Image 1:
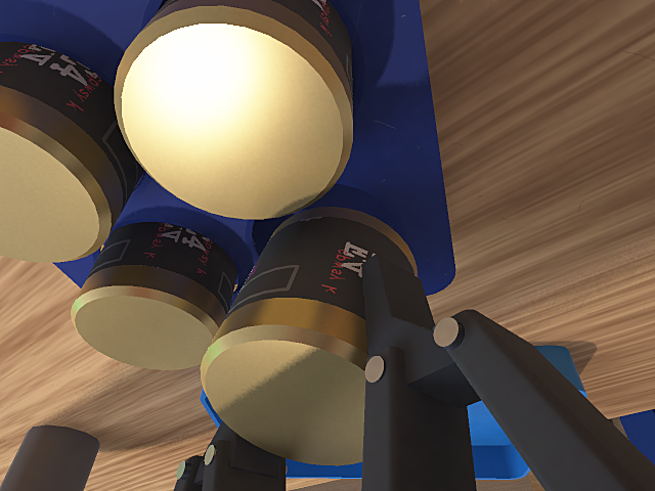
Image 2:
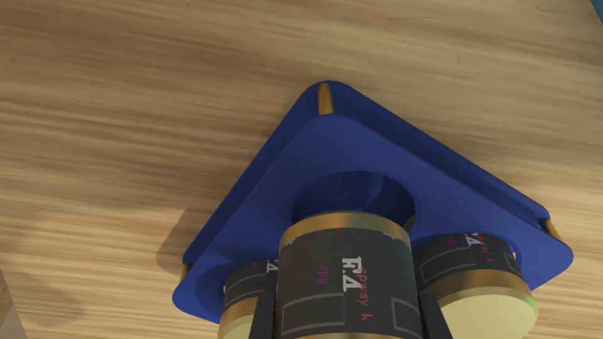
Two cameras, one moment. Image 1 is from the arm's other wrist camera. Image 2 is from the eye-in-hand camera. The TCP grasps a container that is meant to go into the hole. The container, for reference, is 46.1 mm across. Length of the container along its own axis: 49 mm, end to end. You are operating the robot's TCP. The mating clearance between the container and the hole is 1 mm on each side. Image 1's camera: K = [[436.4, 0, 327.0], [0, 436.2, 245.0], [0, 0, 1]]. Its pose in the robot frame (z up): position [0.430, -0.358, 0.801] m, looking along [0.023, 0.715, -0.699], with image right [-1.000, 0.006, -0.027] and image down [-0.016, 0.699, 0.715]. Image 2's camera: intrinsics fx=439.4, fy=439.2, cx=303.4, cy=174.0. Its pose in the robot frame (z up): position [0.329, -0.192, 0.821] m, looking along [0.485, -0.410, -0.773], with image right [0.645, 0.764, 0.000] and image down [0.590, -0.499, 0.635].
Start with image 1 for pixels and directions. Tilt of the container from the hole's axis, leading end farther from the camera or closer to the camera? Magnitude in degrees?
Farther, 10.3°

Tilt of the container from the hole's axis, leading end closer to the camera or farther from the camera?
Farther

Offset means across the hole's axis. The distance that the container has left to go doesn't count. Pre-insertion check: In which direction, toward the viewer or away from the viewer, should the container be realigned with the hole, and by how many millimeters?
Away from the viewer, 2 mm

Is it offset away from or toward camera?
Toward

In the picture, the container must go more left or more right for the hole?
More left

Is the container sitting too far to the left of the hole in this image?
No

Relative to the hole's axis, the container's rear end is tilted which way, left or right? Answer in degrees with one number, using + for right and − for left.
-10.5
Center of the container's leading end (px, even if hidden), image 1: (340, 270)
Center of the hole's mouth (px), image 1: (325, 243)
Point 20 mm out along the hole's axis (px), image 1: (323, 291)
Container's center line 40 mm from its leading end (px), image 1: (308, 376)
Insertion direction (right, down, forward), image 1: [0.03, -0.71, 0.70]
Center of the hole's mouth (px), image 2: (353, 220)
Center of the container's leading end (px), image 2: (343, 241)
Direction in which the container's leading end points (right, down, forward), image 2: [0.02, -0.81, 0.59]
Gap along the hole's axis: 13 mm
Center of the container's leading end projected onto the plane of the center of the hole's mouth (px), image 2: (341, 215)
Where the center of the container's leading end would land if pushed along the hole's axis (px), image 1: (340, 239)

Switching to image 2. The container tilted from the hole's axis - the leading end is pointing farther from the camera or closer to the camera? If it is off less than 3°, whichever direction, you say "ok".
Closer
